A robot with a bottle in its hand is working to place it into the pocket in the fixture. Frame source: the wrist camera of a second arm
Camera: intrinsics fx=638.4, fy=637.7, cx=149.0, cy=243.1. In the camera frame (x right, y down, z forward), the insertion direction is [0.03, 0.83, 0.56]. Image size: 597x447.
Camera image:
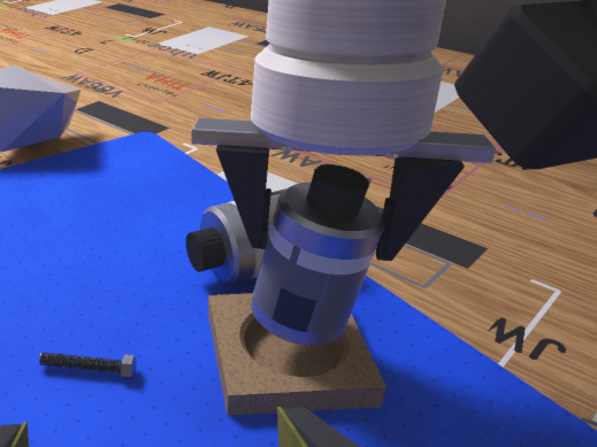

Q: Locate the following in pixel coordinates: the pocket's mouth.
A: (293,337)
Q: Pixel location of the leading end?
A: (296,316)
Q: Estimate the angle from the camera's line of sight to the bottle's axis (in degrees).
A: 53
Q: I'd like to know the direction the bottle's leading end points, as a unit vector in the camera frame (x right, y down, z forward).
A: [-0.12, 0.83, 0.55]
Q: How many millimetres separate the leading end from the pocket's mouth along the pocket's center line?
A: 9.6 mm
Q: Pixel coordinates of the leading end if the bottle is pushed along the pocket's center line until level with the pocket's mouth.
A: (294,333)
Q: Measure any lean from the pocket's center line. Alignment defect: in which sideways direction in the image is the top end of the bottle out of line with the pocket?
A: Right
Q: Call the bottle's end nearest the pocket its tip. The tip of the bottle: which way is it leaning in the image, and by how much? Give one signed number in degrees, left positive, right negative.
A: 8°
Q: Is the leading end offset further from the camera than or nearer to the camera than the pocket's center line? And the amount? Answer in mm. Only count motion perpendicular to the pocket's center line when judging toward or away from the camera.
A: 2.8 mm further
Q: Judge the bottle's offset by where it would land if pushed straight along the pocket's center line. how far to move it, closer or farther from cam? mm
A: closer, 2.8 mm
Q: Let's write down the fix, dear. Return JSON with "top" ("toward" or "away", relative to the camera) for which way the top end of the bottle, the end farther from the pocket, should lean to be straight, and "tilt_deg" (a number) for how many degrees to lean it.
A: {"top": "toward", "tilt_deg": 3}
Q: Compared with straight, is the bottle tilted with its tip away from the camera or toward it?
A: It's tilted with its tip toward the camera.
